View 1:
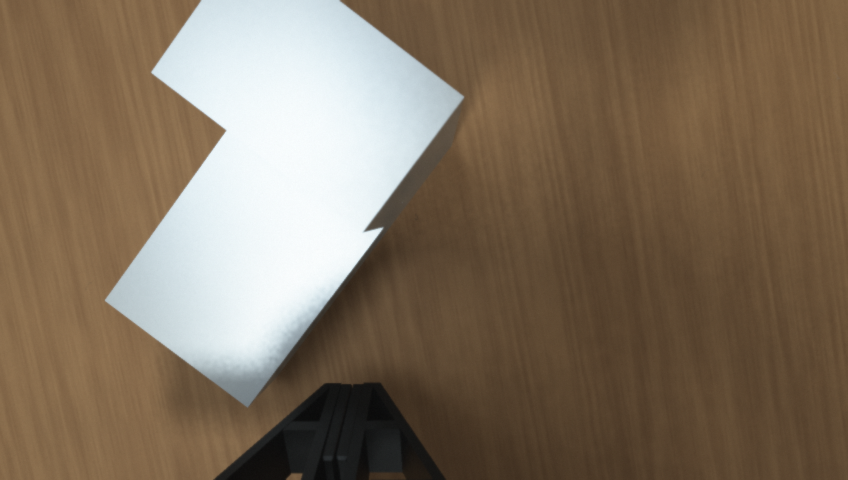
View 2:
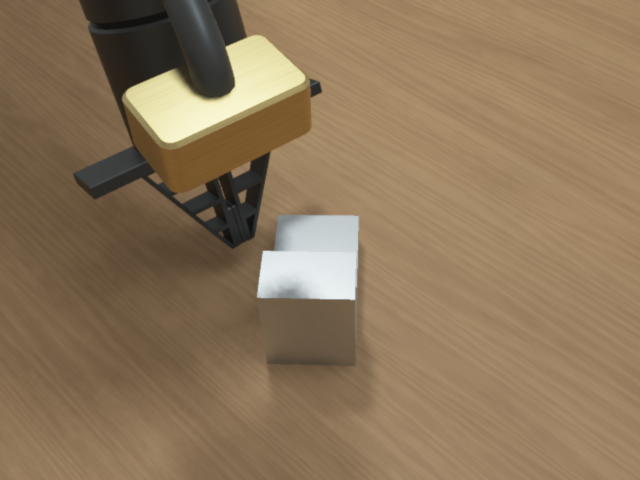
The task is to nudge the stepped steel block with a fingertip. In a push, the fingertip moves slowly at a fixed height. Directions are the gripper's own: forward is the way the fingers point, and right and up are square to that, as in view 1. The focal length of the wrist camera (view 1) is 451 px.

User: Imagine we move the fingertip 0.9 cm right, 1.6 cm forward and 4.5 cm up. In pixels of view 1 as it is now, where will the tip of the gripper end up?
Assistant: (388, 190)

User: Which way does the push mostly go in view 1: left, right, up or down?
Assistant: up

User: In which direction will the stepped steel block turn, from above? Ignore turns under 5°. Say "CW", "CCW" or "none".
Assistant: CCW
